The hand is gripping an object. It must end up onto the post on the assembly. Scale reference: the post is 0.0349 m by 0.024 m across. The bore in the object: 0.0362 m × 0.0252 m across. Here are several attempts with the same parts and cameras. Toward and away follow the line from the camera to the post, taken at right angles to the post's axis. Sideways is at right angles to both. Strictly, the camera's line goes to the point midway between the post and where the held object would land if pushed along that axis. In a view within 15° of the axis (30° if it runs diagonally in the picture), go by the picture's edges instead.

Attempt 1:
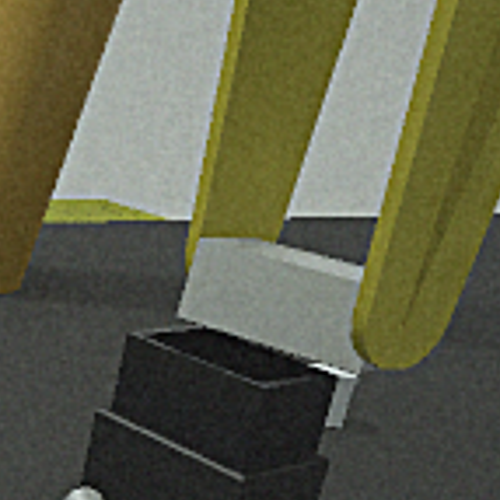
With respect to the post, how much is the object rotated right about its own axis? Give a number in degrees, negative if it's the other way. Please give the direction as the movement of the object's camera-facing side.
14
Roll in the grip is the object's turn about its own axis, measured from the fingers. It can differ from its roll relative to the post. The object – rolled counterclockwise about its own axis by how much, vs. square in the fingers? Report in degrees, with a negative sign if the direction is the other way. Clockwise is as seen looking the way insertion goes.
25
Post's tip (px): (230, 353)
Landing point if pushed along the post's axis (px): (285, 350)

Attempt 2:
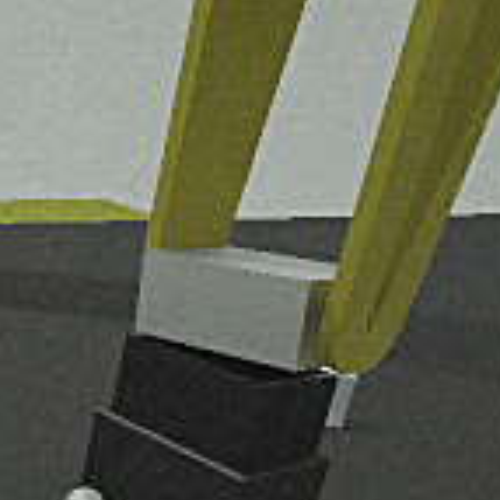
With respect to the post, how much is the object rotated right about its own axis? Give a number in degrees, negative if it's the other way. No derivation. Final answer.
0
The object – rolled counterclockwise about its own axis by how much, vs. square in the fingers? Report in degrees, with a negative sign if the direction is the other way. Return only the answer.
0
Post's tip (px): (230, 353)
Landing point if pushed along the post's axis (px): (250, 356)

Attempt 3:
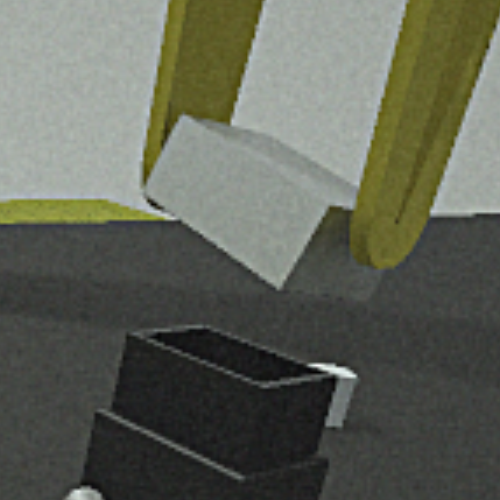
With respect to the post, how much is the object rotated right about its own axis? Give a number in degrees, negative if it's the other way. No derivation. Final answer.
-3
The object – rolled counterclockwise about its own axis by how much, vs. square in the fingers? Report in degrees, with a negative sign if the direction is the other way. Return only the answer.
-7
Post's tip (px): (230, 353)
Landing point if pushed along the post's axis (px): (224, 355)

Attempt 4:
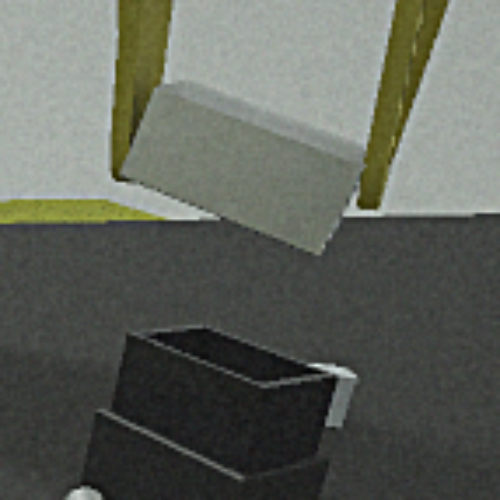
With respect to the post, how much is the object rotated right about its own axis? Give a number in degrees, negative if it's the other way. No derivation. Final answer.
29
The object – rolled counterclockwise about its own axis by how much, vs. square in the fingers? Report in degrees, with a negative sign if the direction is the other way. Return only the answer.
0
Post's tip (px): (230, 353)
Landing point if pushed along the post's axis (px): (194, 351)

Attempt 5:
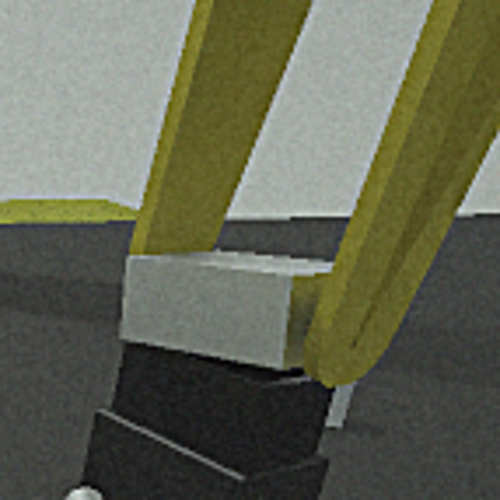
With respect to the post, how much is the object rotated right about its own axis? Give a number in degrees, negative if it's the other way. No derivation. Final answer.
-1
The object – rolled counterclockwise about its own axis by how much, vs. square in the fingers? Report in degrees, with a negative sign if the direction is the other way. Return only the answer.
0
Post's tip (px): (230, 353)
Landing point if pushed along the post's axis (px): (238, 364)
